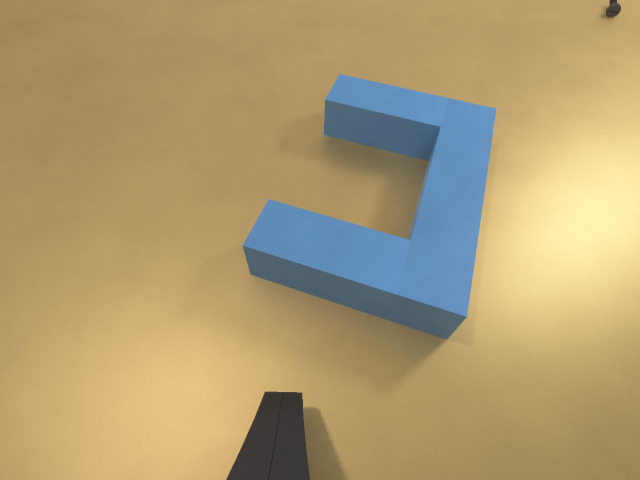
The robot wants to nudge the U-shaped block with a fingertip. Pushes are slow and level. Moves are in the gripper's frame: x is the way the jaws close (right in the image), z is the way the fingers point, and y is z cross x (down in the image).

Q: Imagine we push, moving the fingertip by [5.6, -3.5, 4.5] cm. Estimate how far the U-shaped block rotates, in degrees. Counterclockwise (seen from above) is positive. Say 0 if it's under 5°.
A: 12

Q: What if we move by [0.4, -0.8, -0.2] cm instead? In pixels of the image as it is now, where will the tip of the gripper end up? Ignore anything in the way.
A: [296, 385]
